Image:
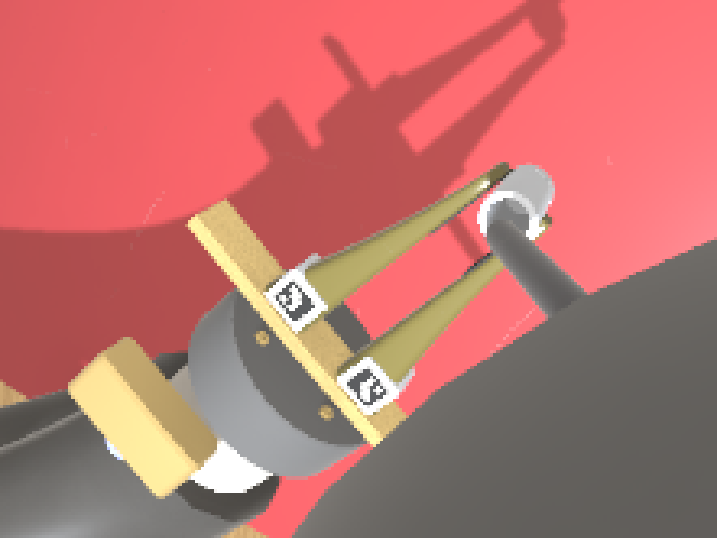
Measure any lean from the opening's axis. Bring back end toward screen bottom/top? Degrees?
Toward screen bottom, 4°

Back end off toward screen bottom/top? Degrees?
Toward screen top, 4°

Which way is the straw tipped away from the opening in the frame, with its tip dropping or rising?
dropping

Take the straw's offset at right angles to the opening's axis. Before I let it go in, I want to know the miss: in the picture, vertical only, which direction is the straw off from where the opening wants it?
Down

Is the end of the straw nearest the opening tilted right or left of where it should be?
left

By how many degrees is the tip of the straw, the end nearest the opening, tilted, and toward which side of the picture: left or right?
22° to the left
